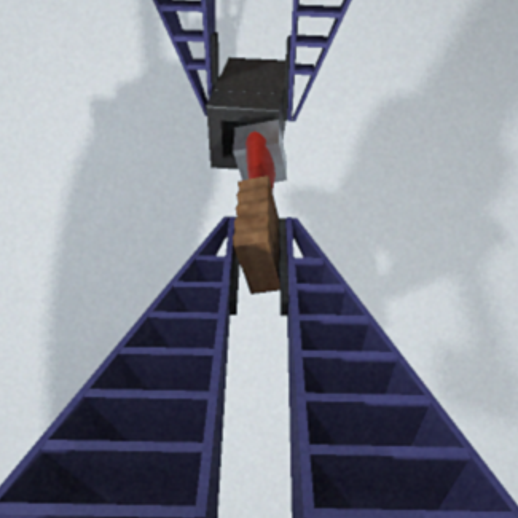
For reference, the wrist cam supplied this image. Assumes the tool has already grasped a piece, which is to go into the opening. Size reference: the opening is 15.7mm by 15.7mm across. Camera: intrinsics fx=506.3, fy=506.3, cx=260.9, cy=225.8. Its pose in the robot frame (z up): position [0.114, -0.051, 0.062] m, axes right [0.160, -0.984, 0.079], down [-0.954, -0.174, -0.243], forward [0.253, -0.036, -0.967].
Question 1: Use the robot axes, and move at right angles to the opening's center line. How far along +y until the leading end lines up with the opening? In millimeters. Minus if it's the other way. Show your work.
Move right ≈ -6.3 mm, along [-0.08, -1.00, -0.05]
Move to the far side ≈ 5.6 mm, along [-0.58, 0.08, -0.81]
y: -6.3 × -1.0 + 5.6 × 0.08 = 6.7 mm
Answer: +6.7
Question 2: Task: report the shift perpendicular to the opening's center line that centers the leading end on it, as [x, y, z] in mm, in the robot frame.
[-2.7, 6.8, -4.2]
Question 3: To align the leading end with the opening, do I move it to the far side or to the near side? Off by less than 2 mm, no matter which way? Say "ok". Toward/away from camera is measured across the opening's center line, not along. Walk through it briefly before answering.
Leading end at (261, 141), opening at (242, 141)
Gap along the axis ≈ 6.0 mm
Pushed straight in, it lands at (263, 132)
Its miss has a component of 13.5 px to the near side
Scale that way ≈ 2.43 px/mm
Offset = 13.5 / 2.43 = 5.6 mm
Answer: Far side
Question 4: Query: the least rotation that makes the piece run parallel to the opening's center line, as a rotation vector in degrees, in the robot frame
[-4, 1, -5]
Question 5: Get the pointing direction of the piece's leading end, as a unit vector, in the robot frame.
[0.82, 0.08, -0.57]
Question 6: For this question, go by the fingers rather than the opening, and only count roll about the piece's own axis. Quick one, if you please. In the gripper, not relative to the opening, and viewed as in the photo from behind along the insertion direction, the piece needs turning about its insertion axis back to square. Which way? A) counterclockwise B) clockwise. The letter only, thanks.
B
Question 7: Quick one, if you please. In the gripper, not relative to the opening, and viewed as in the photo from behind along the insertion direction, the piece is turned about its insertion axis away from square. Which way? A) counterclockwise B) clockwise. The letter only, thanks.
A
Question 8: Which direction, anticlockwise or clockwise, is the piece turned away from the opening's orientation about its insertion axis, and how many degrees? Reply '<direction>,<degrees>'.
anticlockwise,12
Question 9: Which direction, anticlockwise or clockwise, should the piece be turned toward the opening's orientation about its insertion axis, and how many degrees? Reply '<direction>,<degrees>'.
clockwise,12
